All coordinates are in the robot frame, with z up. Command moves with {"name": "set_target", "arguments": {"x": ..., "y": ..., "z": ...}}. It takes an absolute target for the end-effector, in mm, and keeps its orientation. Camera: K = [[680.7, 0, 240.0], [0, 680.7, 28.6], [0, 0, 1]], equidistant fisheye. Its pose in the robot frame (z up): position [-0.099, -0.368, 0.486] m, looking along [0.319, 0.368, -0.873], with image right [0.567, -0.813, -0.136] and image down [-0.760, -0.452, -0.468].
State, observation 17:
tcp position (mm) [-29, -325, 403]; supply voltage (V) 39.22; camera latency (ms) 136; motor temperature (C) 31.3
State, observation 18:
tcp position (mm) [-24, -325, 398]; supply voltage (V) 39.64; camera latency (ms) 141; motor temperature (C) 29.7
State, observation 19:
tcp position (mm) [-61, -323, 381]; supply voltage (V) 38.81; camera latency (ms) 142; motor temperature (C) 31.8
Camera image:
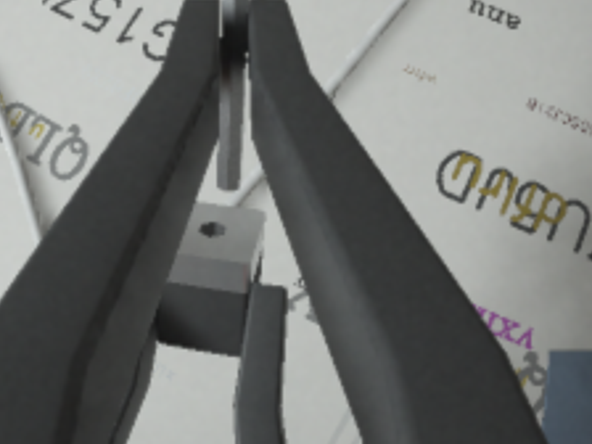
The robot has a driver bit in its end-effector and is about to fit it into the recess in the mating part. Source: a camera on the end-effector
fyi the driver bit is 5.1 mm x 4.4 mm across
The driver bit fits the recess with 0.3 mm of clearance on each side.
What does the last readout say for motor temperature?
31.8 C
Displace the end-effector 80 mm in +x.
{"name": "set_target", "arguments": {"x": 19, "y": -323, "z": 381}}
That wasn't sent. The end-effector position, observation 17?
[-29, -325, 403]
